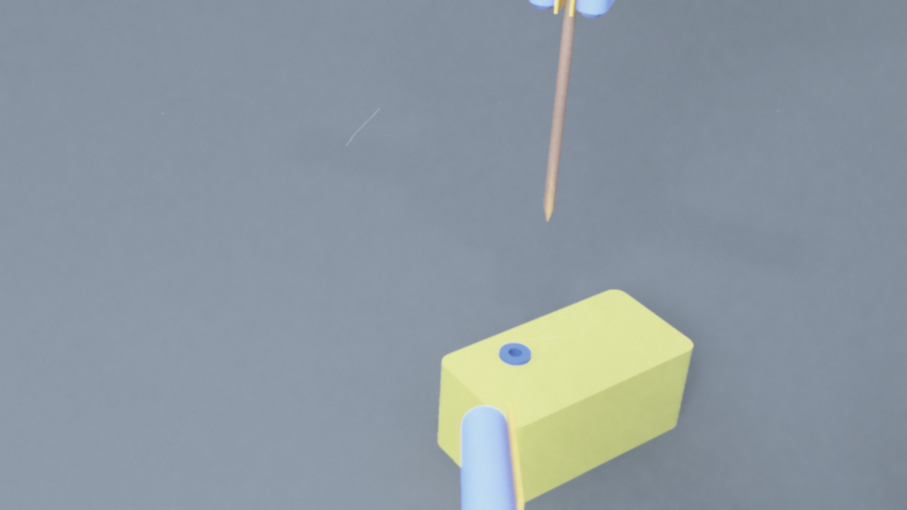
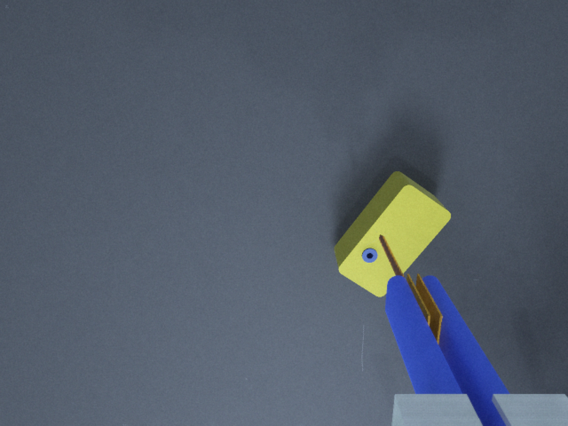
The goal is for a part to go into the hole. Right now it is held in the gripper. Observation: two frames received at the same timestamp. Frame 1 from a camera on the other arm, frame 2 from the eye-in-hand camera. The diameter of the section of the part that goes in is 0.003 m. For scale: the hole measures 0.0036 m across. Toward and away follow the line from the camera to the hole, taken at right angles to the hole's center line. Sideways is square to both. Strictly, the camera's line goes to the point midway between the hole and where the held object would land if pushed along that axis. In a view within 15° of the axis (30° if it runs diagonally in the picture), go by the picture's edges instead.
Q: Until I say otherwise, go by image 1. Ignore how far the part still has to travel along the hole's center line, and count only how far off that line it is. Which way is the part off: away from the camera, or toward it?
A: away
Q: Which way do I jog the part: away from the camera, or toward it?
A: toward
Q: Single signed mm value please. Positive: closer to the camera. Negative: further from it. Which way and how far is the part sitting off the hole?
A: -24
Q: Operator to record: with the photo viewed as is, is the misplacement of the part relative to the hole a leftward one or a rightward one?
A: Rightward
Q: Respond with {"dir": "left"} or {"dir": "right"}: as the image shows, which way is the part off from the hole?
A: {"dir": "right"}
